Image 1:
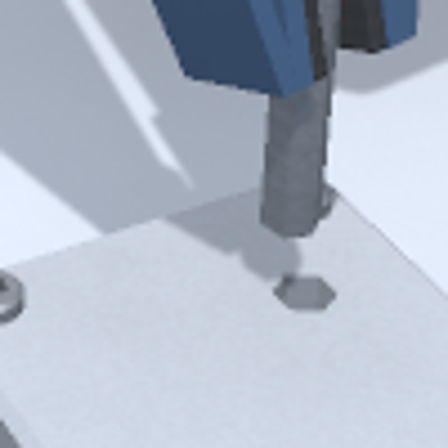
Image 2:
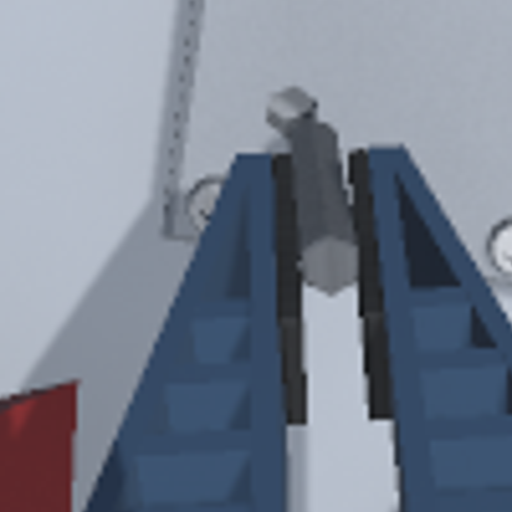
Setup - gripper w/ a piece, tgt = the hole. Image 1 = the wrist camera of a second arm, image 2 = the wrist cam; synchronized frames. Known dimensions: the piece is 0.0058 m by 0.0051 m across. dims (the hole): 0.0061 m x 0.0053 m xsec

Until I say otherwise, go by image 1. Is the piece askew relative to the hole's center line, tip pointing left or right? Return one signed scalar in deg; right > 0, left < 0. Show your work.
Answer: Tip at (290, 222)
10 mm back along its center line: (297, 133)
If it were straight, that would be at (297, 133)
The difference has a component of 0.0 px left
At about 11.26 px/mm, that's 0.0 / 11.26 = 0.0 mm
Its tail end leans asin(0.0 / 10) = 0° that way
=> 0
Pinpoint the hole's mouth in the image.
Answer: (305, 291)
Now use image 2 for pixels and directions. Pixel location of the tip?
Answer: (313, 142)
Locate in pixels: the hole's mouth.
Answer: (291, 113)
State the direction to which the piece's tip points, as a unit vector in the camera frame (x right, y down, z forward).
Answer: [0.01, -0.15, 0.99]
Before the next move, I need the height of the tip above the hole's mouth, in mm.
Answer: 8.5
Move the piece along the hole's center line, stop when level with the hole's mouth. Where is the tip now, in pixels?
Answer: (309, 118)
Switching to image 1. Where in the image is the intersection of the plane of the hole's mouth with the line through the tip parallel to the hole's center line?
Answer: (284, 295)
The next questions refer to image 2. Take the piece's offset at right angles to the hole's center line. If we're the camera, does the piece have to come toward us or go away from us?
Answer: toward us
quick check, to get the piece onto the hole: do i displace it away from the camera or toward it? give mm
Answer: toward the camera, 0.9 mm
